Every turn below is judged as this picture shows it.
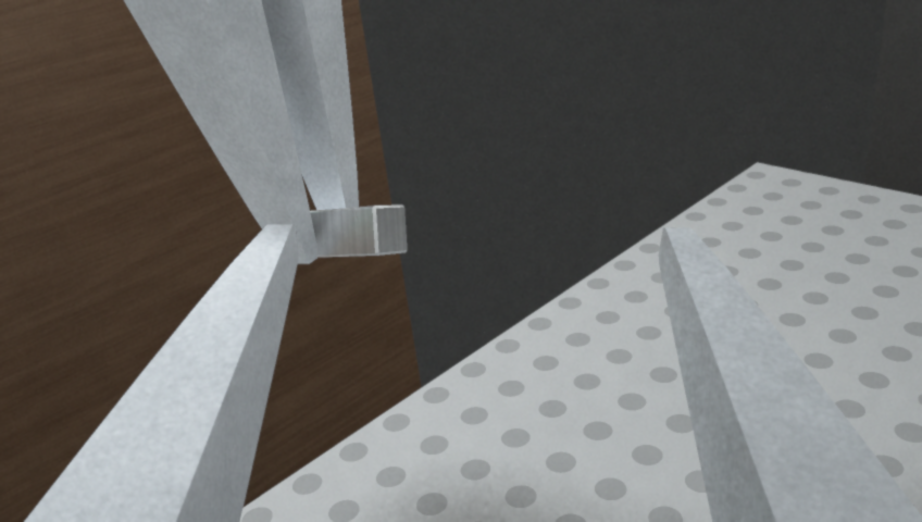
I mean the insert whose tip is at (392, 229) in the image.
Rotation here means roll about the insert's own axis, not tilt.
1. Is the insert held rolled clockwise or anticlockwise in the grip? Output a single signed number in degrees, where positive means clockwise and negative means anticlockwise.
+21
